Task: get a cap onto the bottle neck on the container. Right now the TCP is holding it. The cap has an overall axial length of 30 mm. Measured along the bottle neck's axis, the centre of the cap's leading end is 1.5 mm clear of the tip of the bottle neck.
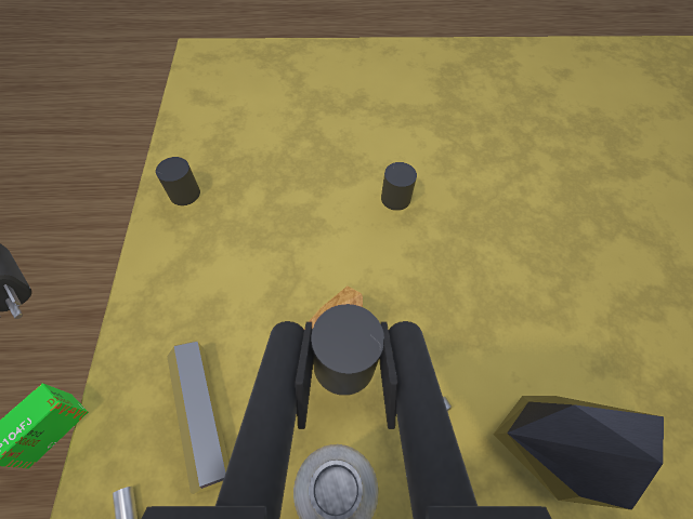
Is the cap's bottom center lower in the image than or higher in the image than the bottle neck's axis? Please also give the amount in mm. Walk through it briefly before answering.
Bottom at [344, 364], bottle neck at [336, 489]
Gap along the axis ≈ 1.5 mm
Pushed straight on, it lands at [344, 365]
Its miss has a component of 123.8 px toward the top of the picture
Scale that way ≈ 2.86 px/mm
Offset = 123.8 / 2.86 = 43.3 mm
Answer: 43.3 mm higher

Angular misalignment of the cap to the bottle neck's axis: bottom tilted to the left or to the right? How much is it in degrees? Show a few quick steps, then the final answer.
Bottom at [344, 364]
20 mm back along its center line: [346, 346]
If it were straight, that would be at [345, 348]
The difference has a component of 1.5 px to the right
At about 2.83 px/mm, that's 1.5 / 2.83 = 0.5 mm
Its rear end leans asin(0.5 / 20) = 1° that way, so its bottom points to the left
Answer: 1 degree left

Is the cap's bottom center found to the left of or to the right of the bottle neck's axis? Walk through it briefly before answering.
Bottom at [344, 364], bottle neck at [336, 489]
Gap along the axis ≈ 1.5 mm
Pushed straight on, it lands at [344, 365]
Its miss has a component of 7.2 px to the right
Scale that way ≈ 2.69 px/mm
Offset = 7.2 / 2.69 = 2.7 mm
Answer: Right

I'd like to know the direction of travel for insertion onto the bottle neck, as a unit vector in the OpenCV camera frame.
[-0.02, 0.50, 0.87]

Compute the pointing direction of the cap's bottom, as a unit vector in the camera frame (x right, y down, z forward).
[-0.05, 0.52, 0.85]

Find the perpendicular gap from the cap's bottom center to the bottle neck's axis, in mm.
43.4
